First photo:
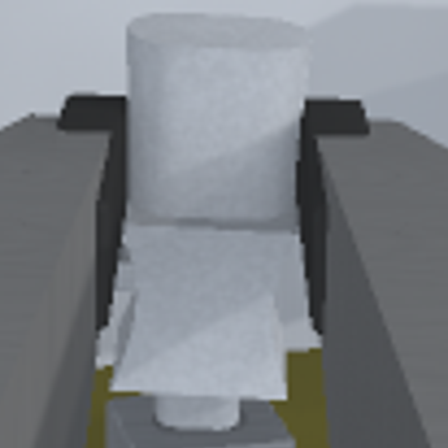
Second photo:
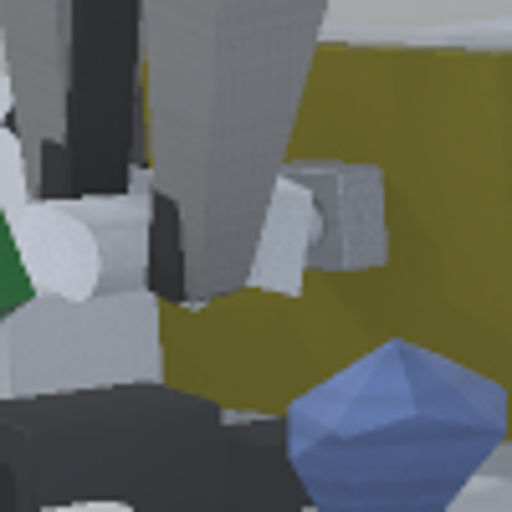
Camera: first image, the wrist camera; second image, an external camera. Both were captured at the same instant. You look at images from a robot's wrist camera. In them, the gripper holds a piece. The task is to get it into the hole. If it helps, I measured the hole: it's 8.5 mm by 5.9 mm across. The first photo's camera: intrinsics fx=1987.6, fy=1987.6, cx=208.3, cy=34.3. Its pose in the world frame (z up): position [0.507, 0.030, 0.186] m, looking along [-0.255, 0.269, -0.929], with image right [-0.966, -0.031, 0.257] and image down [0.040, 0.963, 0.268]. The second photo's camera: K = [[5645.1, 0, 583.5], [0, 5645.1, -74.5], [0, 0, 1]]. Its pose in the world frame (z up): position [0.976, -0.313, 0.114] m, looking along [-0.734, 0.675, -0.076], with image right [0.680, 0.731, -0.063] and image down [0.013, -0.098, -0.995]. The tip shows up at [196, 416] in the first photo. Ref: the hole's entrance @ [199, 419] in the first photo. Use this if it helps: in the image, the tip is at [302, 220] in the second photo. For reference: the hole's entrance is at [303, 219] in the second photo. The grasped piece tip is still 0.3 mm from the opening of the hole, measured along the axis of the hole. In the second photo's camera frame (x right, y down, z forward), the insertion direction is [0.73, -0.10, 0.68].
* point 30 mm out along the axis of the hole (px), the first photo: [210, 97]
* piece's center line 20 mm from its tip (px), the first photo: [209, 207]
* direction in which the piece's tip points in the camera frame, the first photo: [-0.06, 0.95, 0.30]
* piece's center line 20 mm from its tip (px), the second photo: [168, 237]
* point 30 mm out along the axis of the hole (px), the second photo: [103, 254]
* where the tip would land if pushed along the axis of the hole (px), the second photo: [304, 220]
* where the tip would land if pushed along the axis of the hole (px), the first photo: [196, 418]

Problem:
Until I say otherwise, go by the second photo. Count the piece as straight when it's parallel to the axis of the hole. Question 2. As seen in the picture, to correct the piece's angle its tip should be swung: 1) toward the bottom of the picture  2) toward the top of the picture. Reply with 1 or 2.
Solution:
2

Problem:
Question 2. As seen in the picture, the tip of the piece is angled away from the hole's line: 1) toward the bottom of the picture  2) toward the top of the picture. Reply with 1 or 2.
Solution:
1

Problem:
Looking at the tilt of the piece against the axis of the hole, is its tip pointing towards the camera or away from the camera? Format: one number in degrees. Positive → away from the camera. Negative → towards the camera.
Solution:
-1

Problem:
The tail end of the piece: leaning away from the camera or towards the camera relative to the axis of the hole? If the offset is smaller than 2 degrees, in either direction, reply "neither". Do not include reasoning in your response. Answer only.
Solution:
neither

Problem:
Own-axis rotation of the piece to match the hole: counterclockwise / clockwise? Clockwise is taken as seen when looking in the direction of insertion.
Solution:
counterclockwise

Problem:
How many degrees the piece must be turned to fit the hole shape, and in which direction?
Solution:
15° counterclockwise

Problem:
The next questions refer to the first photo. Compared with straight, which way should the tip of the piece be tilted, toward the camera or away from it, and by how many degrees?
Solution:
Toward the camera, 2°

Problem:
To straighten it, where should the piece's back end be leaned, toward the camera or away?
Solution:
It should be leaned away from the camera.
